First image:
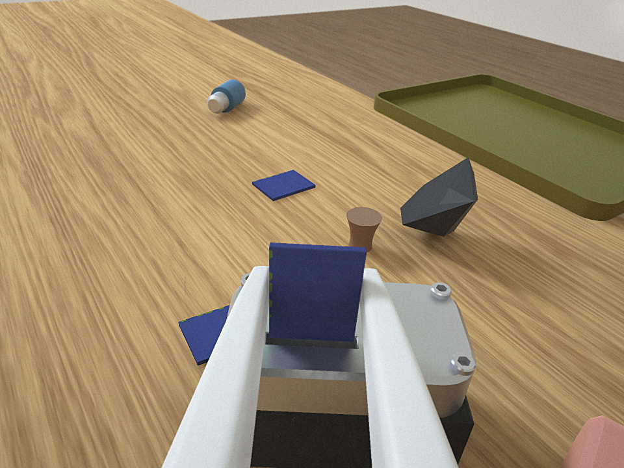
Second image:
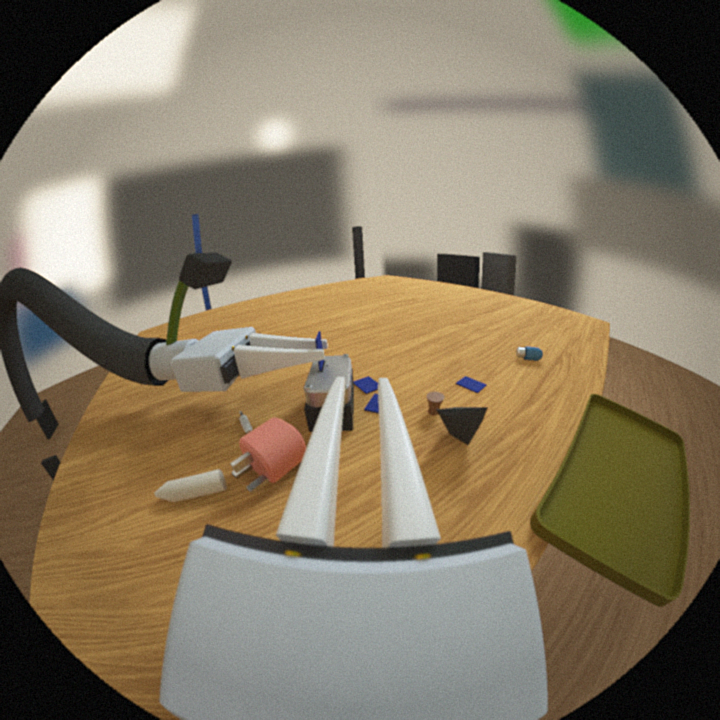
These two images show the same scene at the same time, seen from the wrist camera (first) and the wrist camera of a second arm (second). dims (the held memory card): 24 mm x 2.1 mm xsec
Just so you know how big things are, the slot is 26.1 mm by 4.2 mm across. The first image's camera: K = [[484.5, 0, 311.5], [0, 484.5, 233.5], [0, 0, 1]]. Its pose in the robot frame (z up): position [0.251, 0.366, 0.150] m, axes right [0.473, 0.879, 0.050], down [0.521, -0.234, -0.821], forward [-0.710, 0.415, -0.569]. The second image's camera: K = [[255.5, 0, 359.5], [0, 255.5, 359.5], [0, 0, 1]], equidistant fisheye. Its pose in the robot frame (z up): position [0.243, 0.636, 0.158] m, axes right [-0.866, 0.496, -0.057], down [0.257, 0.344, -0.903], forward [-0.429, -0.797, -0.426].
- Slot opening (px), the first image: (311, 340)
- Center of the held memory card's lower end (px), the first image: (311, 337)
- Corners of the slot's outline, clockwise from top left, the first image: (266, 332), (356, 337), (357, 348), (265, 343)
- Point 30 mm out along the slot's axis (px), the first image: (317, 256)
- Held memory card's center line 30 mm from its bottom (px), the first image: (317, 253)
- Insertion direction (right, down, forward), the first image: [-0.05, 0.82, 0.57]
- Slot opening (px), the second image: (321, 366)
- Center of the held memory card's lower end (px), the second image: (321, 365)
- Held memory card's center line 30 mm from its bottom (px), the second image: (318, 337)
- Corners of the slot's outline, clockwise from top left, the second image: (321, 360), (325, 360), (322, 372), (318, 372)
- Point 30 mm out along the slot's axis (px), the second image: (318, 338)
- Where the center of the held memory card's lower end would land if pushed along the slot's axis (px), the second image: (321, 366)
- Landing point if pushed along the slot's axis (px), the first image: (311, 340)
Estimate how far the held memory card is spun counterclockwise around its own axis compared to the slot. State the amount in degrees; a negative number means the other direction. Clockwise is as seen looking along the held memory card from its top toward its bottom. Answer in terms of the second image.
0
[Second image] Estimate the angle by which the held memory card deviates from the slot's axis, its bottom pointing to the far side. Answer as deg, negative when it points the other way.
0
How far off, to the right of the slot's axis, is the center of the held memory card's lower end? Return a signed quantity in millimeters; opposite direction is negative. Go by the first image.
-0.1
